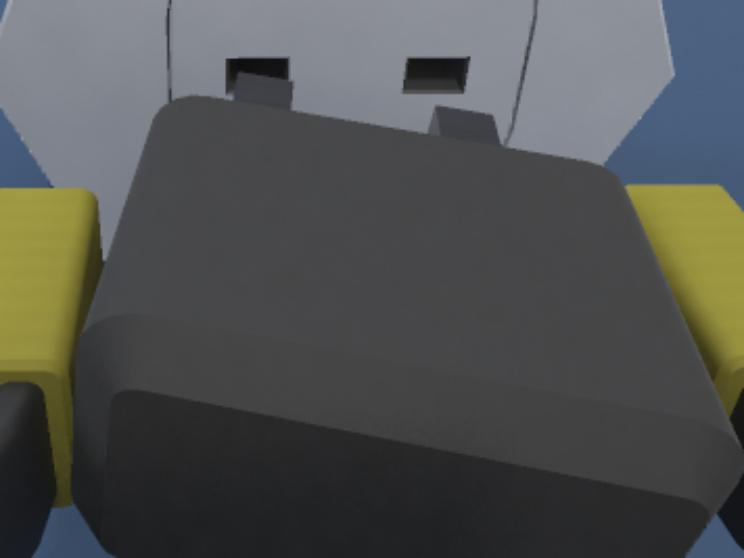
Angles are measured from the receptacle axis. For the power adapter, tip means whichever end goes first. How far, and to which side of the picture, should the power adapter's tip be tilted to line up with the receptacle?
8° to the left

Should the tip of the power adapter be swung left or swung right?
It should be swung left.

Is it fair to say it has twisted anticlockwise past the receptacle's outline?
No

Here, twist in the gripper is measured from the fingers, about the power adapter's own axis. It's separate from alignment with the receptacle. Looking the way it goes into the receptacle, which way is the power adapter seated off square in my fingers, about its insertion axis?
Clockwise

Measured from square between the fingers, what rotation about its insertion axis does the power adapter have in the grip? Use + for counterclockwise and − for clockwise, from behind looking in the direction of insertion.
-6°

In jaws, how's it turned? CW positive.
+6°

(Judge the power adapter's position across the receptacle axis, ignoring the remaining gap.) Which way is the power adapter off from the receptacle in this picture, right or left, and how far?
Right, 0.7 mm

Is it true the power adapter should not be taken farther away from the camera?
No

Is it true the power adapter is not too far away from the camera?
Yes

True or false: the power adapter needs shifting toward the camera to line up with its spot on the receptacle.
False
